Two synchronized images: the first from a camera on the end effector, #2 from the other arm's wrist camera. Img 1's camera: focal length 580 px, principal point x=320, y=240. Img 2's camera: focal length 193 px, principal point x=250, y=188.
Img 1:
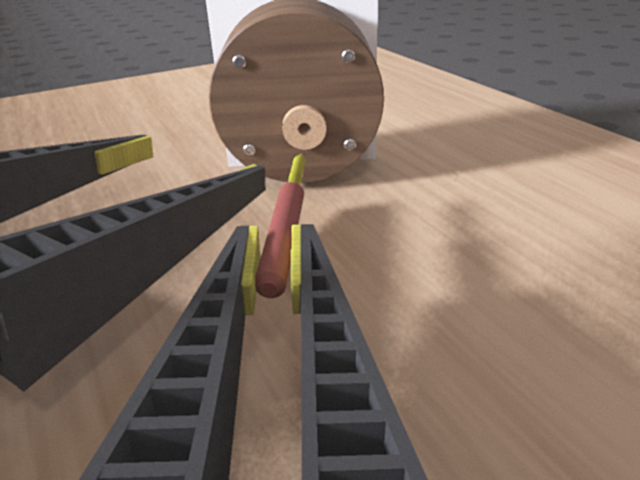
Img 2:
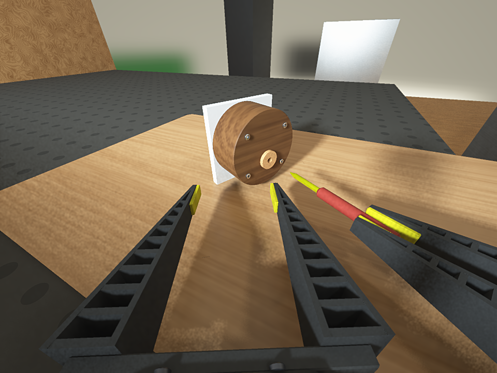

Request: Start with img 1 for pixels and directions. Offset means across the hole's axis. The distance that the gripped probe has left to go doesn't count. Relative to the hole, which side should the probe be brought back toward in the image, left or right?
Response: Right

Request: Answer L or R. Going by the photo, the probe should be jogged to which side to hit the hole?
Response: R
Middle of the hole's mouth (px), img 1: x=304, y=129
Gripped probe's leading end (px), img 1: x=301, y=154
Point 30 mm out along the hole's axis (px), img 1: x=304, y=157
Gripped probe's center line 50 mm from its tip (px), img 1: x=286, y=217
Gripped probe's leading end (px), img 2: x=290, y=172
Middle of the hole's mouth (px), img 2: x=269, y=160
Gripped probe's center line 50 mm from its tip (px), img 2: x=340, y=204
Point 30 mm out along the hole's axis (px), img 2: x=293, y=173
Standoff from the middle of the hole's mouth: 26.8 mm
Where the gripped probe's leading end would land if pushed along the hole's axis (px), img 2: x=268, y=160
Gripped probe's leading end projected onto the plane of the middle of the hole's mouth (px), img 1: x=301, y=129

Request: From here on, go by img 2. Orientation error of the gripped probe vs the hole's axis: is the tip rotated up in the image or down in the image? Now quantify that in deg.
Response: Up, 3 degrees

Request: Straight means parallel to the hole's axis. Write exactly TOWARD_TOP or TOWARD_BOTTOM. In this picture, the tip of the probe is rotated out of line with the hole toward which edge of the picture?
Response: TOWARD_TOP
